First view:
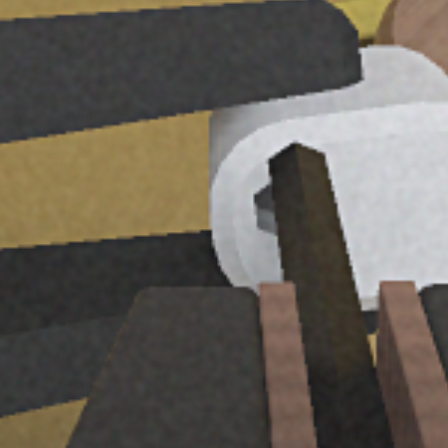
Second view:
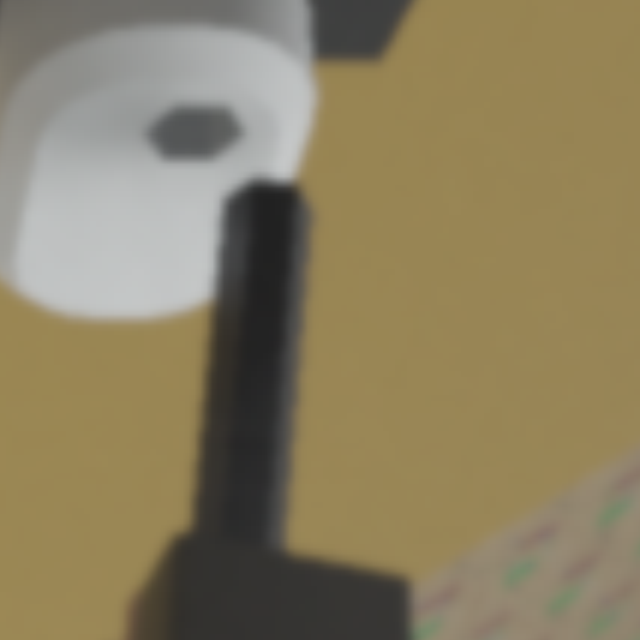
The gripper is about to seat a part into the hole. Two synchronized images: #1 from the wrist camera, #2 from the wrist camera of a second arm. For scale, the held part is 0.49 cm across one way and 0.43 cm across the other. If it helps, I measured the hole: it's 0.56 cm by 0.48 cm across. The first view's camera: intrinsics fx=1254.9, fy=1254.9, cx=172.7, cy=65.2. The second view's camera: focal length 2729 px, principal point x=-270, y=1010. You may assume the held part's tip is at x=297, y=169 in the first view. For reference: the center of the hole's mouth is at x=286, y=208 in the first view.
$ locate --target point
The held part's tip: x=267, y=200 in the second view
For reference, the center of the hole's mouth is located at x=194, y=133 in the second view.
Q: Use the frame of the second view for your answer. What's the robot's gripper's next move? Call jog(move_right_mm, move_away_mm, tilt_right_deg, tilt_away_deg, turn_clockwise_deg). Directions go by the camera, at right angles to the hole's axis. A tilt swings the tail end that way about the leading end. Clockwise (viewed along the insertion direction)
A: jog(-3.6, -2.0, 8, 3, -1)
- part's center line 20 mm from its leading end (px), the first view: x=321, y=304
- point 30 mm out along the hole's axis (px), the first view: x=321, y=373
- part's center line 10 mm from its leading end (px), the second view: x=253, y=357
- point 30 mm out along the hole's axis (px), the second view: x=227, y=636
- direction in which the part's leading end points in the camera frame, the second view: [0.14, -0.92, 0.35]
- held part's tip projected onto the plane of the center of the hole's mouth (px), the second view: x=264, y=148
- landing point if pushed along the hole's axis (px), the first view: x=294, y=158
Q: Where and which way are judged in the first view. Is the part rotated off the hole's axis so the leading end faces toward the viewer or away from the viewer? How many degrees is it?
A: 8° toward
